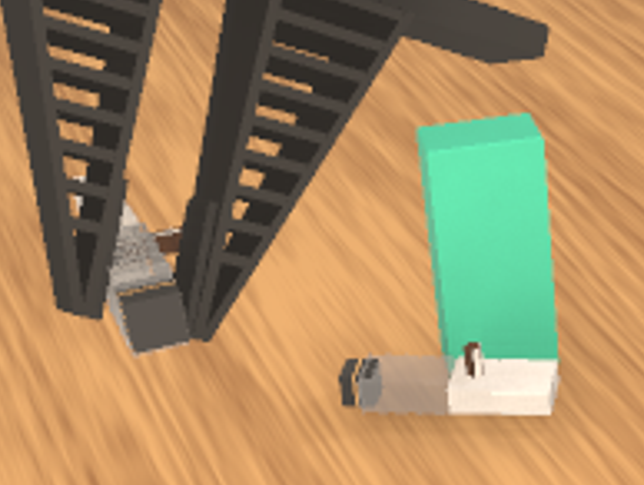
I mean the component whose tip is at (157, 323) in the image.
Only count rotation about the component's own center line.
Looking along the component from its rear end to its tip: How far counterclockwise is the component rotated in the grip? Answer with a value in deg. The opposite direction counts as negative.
-27
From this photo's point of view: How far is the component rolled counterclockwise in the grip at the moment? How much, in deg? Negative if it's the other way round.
27
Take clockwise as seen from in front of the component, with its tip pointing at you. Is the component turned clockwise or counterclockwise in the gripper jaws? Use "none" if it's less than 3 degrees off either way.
counterclockwise
